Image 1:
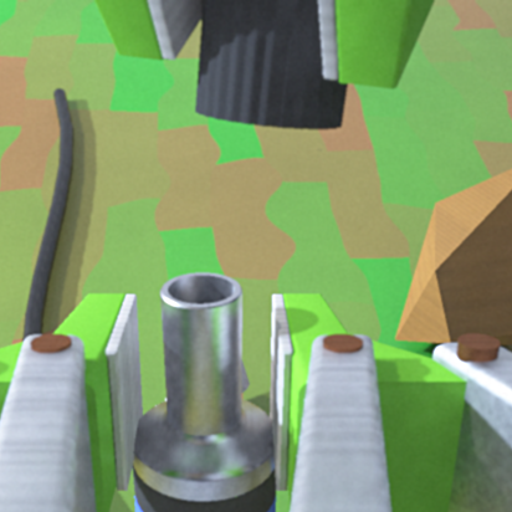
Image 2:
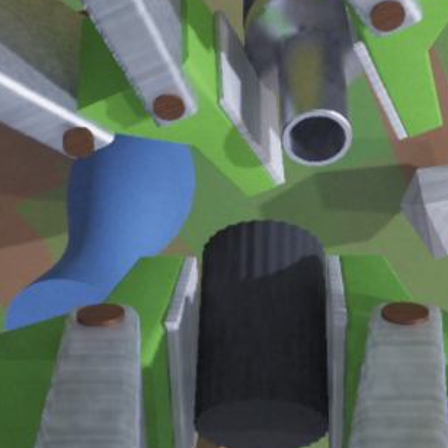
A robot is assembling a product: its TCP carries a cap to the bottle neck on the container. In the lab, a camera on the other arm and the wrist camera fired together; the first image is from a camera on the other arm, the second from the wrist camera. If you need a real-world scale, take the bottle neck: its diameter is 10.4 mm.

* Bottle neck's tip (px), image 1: (201, 289)
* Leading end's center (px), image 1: (268, 118)
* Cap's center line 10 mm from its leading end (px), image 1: (279, 17)
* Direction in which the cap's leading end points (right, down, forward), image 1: [-0.09, 0.91, 0.41]
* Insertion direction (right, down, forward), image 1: [0.00, 0.85, 0.53]
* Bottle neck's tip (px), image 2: (316, 139)
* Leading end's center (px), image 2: (263, 256)
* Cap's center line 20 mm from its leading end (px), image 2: (262, 394)
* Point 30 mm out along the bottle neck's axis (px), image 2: (329, 297)
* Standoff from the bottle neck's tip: 21.6 mm
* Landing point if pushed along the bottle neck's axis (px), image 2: (261, 147)
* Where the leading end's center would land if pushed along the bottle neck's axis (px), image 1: (264, 297)
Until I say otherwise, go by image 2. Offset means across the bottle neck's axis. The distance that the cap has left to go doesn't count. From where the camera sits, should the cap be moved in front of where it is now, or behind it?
in front
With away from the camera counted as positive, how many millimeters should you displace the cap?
-0.9 mm
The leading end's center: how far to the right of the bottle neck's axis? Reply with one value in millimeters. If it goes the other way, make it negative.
-8.1
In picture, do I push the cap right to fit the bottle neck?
Yes
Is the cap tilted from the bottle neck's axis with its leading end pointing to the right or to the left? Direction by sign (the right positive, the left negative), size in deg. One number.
+2
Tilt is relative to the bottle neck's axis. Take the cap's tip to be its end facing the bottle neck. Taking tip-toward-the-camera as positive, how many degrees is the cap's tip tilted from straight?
9 degrees
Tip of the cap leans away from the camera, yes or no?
No
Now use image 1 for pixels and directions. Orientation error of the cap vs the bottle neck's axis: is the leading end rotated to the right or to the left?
Left
